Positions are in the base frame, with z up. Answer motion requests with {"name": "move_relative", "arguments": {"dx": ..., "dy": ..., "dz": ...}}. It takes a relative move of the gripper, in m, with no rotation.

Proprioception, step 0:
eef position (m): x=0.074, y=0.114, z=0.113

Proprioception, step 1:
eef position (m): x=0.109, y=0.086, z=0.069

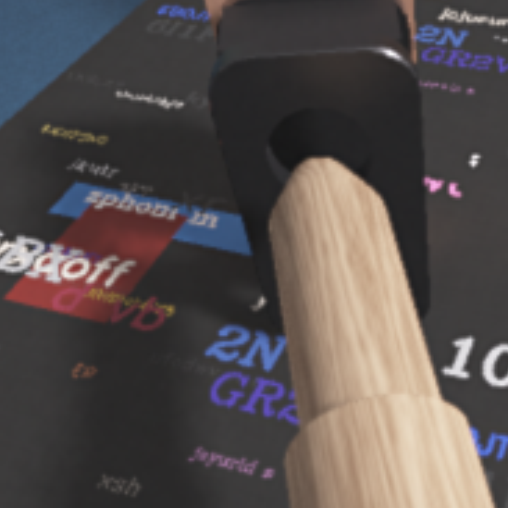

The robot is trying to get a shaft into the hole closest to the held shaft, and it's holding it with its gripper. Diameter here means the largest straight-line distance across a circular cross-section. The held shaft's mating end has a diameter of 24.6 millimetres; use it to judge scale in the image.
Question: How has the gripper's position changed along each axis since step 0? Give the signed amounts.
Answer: x=0.035, y=-0.028, z=-0.044

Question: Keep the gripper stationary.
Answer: {"name": "move_relative", "arguments": {"dx": 0.000, "dy": 0.000, "dz": 0.000}}
